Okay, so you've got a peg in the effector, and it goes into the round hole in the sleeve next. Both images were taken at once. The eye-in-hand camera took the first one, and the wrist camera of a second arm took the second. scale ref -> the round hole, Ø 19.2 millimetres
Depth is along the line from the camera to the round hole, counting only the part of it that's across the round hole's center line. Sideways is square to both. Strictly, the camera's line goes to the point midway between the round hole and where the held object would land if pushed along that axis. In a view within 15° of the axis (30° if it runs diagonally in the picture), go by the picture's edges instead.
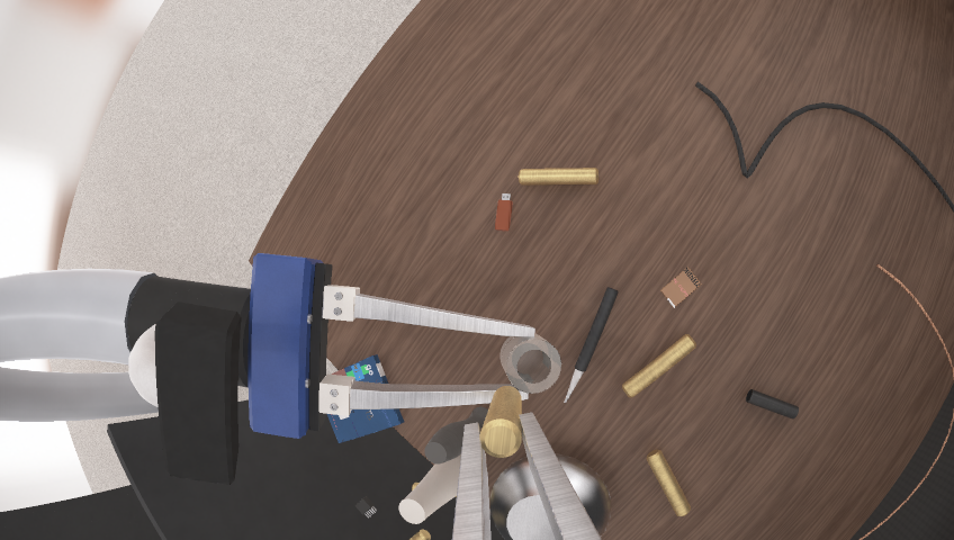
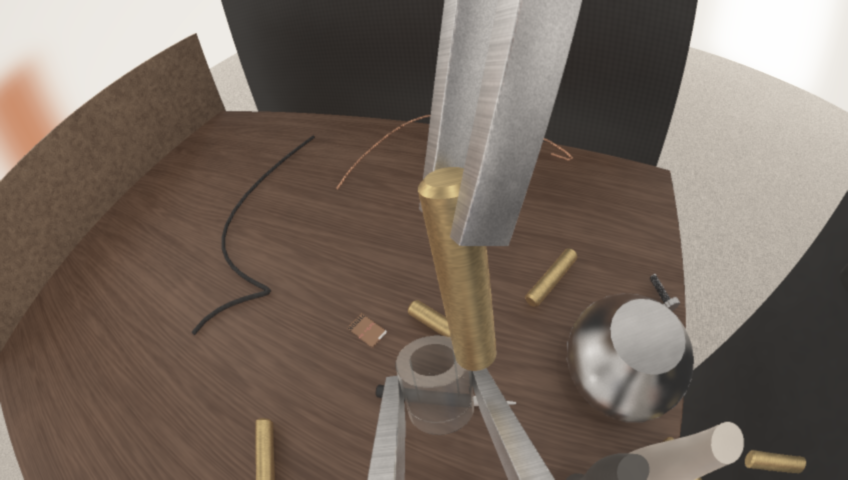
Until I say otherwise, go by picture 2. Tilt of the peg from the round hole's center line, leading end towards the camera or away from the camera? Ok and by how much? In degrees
Away, 9°
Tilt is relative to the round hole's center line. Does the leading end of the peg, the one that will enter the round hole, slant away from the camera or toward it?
away
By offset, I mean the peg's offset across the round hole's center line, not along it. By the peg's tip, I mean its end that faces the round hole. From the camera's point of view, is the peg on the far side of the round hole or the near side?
The near side
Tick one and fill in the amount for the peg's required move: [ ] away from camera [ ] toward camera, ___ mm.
Away from camera, 13.6 mm
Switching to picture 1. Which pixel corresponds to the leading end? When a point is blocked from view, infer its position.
(507, 398)
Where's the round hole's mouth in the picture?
(534, 366)
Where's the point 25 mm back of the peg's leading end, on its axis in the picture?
(505, 409)
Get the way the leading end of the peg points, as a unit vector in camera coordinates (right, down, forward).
[0.09, 0.13, 0.99]
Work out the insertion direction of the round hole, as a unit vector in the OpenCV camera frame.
[-0.06, 0.04, 1.00]
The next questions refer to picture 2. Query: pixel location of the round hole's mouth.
(432, 359)
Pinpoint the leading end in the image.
(476, 357)
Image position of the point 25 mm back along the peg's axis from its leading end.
(469, 311)
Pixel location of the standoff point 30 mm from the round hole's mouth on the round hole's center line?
(422, 301)
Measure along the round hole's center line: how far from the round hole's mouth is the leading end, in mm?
11.4 mm
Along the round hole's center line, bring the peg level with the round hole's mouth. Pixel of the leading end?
(477, 377)
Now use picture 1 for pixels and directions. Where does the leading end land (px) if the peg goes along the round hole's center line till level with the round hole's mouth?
(504, 392)
